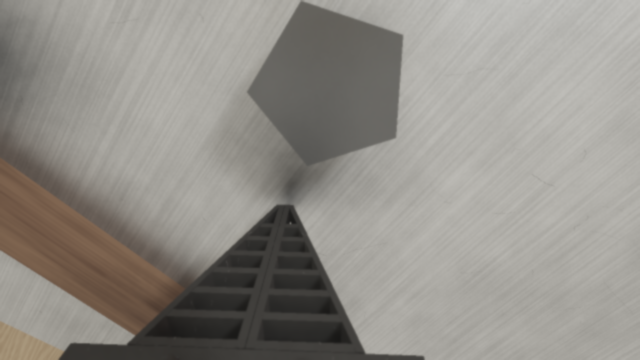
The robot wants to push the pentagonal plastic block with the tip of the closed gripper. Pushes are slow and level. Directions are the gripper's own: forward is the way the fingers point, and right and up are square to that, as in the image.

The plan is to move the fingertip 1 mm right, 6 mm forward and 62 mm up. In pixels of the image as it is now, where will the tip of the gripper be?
(282, 75)

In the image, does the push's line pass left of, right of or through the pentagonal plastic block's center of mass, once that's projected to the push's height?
Left of it

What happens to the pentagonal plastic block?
It slides, and turns clockwise by about 25° (seen from above).
